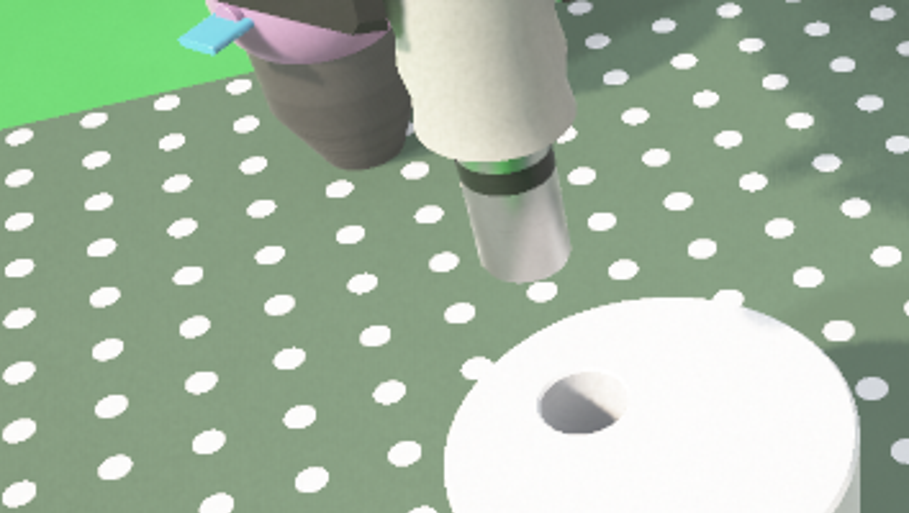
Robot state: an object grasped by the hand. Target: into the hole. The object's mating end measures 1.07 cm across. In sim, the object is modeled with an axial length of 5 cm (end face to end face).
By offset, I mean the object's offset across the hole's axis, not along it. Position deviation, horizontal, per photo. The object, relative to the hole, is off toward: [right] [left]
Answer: Left

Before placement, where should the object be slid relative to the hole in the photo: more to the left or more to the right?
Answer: It should be slid more to the right.

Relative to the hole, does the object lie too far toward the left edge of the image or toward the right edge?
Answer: It lies too far toward the left edge.

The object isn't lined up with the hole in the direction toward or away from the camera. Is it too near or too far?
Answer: Too near

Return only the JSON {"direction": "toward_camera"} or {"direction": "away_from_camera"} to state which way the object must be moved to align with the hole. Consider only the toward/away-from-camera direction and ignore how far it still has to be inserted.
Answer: {"direction": "away_from_camera"}

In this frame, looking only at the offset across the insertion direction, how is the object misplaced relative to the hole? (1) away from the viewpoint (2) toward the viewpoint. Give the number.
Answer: 2

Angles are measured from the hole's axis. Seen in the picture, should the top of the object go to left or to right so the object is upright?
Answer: left

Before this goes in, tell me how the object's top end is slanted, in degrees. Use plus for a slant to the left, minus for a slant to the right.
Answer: -2°
